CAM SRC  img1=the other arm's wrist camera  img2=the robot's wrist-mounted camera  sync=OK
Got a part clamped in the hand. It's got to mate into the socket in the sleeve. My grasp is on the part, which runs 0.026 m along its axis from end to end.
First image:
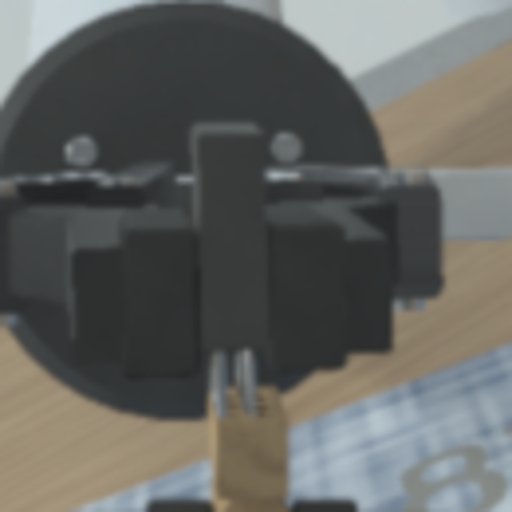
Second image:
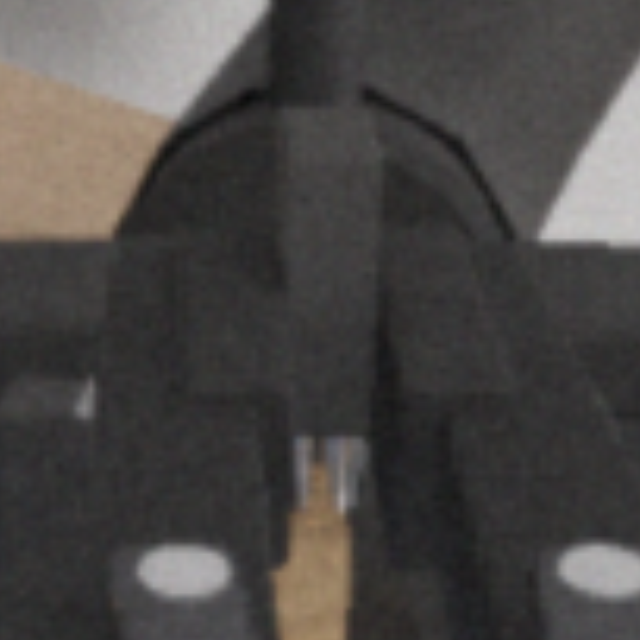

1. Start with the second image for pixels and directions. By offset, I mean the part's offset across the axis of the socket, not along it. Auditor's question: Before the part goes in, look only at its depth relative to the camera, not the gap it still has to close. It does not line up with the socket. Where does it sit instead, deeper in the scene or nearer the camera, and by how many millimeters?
Deeper in the scene, 2.0 mm

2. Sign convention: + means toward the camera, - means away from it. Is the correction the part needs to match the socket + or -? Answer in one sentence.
The correction is +.

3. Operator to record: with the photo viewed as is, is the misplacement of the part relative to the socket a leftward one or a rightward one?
Rightward

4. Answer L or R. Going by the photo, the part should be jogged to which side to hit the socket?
L
